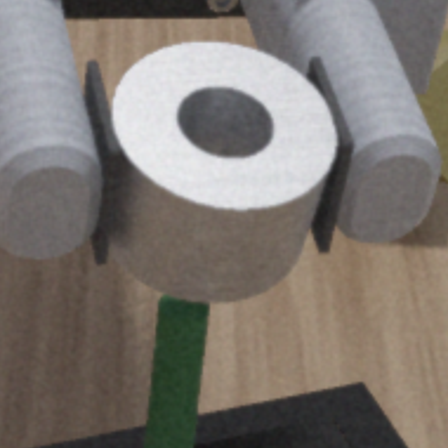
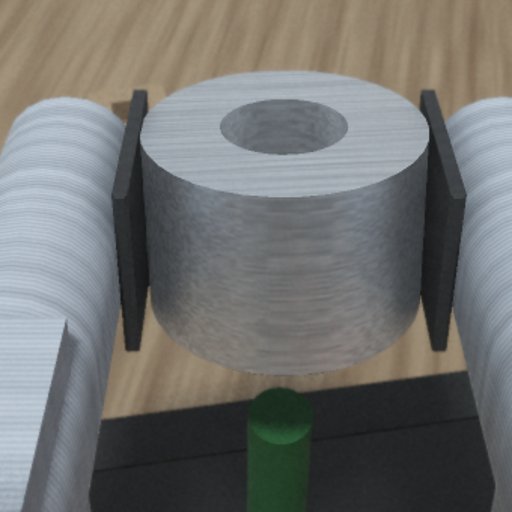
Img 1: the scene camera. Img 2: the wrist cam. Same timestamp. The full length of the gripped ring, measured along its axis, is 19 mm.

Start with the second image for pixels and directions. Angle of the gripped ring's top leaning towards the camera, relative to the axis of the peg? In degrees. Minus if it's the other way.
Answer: -14
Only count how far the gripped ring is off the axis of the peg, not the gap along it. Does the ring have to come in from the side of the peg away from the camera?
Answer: Yes
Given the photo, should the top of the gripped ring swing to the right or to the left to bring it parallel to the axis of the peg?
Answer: right
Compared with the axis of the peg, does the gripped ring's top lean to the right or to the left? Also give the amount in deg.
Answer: left, 2°
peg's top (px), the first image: (184, 305)
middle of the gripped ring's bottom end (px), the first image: (200, 219)
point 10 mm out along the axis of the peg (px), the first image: (190, 247)
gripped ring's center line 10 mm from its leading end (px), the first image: (213, 170)
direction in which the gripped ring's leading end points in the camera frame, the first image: [-0.21, 0.63, 0.74]
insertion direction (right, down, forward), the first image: [-0.12, 0.81, 0.58]
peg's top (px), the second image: (280, 415)
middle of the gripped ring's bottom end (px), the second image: (284, 288)
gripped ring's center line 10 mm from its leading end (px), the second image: (284, 206)
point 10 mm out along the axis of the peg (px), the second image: (282, 359)
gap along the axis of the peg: 17.3 mm
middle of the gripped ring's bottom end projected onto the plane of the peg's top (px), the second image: (280, 387)
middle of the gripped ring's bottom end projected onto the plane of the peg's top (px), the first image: (189, 321)
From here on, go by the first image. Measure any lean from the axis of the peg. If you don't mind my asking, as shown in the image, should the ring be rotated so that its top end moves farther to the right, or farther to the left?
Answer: Its top end should move 5° farther to the left.
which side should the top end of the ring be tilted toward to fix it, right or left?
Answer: left
